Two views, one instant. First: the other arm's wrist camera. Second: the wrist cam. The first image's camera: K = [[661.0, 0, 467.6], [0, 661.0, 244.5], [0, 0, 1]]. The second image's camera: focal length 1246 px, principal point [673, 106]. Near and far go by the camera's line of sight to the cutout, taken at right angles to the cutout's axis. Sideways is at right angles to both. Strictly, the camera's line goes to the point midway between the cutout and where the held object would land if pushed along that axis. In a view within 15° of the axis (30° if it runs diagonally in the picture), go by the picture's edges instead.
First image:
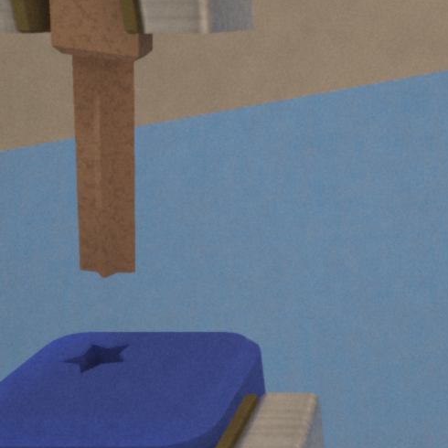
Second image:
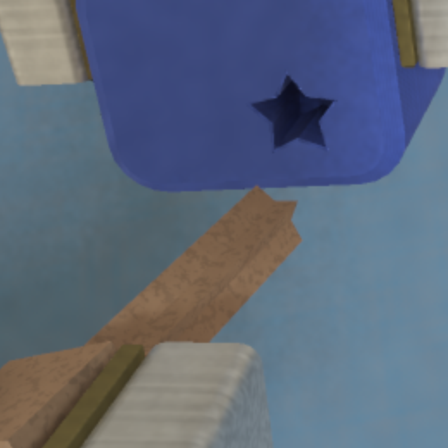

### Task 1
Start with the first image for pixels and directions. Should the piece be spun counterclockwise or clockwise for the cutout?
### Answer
Clockwise

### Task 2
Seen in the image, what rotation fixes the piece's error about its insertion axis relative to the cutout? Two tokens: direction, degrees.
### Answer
clockwise 14

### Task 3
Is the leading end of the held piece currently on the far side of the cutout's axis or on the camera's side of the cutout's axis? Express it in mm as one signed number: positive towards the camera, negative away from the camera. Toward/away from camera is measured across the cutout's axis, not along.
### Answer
-6.2

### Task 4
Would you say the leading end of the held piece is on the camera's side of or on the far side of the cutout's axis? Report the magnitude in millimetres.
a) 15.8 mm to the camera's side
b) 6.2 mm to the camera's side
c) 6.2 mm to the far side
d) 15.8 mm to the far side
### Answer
c
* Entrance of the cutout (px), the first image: [98, 355]
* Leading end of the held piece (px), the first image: [109, 268]
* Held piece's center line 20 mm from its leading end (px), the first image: [107, 145]
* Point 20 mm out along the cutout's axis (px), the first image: [72, 234]
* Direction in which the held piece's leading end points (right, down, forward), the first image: [-0.16, 0.93, 0.32]
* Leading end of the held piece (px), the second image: [271, 218]
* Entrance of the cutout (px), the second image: [293, 116]
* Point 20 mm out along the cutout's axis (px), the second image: [236, 189]
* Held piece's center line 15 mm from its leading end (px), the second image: [202, 287]
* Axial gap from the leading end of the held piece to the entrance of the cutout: 11.7 mm
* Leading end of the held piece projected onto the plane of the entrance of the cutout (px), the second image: [302, 173]
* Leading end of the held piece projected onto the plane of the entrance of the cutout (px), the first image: [122, 333]
